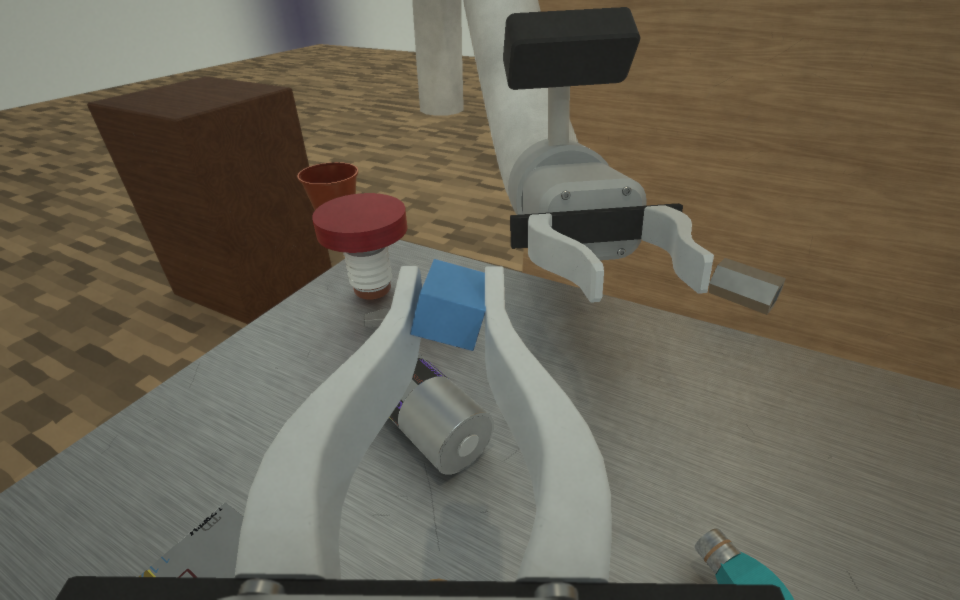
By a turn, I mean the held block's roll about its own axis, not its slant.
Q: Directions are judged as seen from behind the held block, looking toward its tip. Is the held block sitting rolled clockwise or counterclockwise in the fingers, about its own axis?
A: Clockwise
